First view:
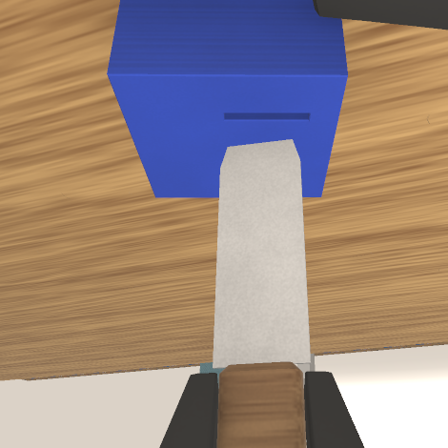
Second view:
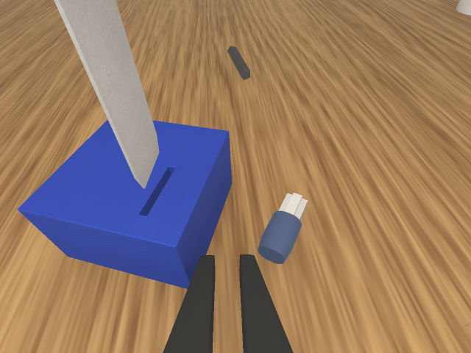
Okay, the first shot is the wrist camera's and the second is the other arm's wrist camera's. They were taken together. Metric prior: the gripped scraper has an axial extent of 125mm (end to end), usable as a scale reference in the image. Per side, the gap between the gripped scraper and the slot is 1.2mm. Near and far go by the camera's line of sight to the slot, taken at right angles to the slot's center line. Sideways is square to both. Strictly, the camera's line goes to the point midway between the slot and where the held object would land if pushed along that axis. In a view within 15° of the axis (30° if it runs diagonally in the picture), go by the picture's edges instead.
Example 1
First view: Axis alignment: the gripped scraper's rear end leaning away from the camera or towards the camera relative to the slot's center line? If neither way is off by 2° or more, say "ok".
ok
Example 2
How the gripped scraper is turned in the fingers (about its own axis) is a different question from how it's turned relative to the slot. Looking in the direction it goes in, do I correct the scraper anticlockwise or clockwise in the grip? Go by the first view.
clockwise
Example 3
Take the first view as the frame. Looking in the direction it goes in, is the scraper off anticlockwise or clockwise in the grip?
anticlockwise
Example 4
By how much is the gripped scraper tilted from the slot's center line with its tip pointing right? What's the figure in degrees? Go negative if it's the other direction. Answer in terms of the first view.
0
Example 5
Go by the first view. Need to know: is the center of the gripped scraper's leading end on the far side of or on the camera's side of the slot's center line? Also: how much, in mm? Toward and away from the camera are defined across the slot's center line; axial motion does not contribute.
far side, 1.4 mm
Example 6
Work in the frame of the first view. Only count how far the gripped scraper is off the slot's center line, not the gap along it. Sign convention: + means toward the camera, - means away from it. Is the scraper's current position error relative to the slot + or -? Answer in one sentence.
The error is -.
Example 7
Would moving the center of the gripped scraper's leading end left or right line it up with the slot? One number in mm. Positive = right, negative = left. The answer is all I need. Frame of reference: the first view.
2.2
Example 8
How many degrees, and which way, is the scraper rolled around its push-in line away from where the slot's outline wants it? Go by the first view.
11° counterclockwise.
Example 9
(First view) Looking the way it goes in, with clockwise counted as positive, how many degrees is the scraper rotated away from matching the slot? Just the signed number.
-11
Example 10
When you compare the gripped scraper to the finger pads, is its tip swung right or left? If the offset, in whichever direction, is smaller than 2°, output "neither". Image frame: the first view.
neither
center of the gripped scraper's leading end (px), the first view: (259,143)
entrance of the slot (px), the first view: (266,117)
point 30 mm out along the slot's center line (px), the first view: (267,199)
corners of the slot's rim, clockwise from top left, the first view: (223,113), (309,113), (308,120), (224,120)
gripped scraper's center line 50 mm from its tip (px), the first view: (260,298)
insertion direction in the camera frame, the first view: [-0.02, -0.90, 0.44]
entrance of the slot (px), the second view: (158,188)
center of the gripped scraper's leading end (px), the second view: (151,169)
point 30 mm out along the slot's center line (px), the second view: (136,130)
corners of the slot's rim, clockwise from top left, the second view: (168,166), (175,167), (146,215), (138,213)
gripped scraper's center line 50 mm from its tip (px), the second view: (102,34)
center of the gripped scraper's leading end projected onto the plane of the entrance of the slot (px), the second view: (157,184)
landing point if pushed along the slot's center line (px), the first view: (259,120)
